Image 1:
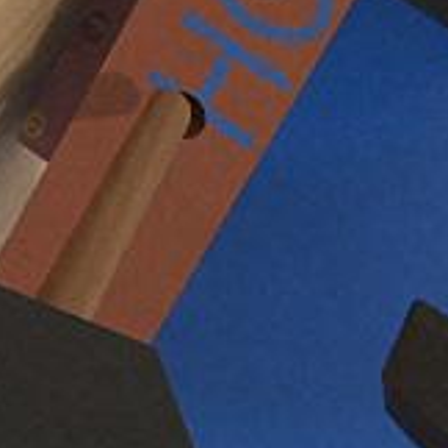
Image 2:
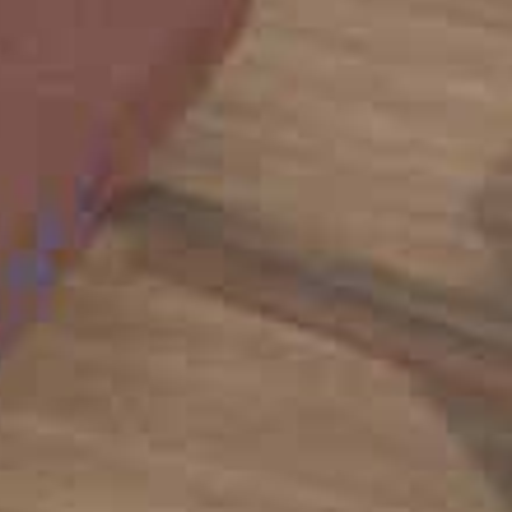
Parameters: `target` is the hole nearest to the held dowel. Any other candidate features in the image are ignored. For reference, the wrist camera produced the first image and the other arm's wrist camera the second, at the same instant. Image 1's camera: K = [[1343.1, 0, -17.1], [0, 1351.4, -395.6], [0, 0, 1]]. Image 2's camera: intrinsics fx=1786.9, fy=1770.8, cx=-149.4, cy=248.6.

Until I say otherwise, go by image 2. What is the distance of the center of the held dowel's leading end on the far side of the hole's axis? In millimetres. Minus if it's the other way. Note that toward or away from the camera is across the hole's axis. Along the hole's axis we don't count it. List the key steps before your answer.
Image 2: leading end at (135, 239), hole at (95, 186)
Image 1: leading end at (169, 109), hole at (182, 115)
Let g be the gap along the axis, d the offset away from image 2's camera, and s the offset downward in image 2
s ≈ 2.3 mm
In image 2 it looks 4.7 mm out along the axis: 0.97 g + 0.24 d = 4.7
In image 1 it looks -1.2 mm across the axis (right is positive): -0.78 d - 0.62 s = -1.2
Solving: g = 4.9 mm, d = -0.3 mm
So: -0.3
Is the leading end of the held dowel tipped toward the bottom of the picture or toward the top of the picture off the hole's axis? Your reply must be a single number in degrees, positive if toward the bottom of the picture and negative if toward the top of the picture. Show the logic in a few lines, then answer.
Leading end at (135, 239)
20 mm back along its center line: (383, 332)
If it were straight, that would be at (370, 359)
The difference has a component of 30.1 px toward the top of the picture
At about 13.32 px/mm, that's 30.1 / 13.32 = 2.3 mm
Its tail end leans asin(2.3 / 20) = 7° that way, so its leading end points toward the bottom of the picture
So: 7
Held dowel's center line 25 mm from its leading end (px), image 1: (83, 270)
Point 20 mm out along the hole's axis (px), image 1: (118, 206)
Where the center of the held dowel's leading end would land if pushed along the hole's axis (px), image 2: (81, 211)
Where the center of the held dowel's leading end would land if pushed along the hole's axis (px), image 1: (183, 90)
